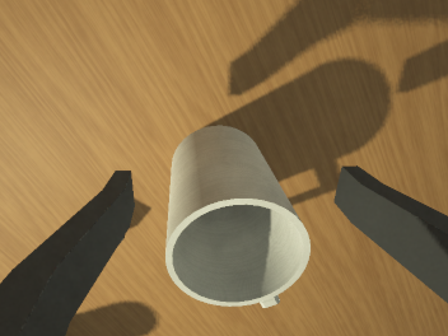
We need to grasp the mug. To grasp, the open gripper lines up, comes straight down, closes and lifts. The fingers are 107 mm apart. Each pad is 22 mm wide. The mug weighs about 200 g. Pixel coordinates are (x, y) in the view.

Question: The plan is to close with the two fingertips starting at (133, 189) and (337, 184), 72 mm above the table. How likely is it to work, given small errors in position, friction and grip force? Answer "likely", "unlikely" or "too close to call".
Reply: too close to call
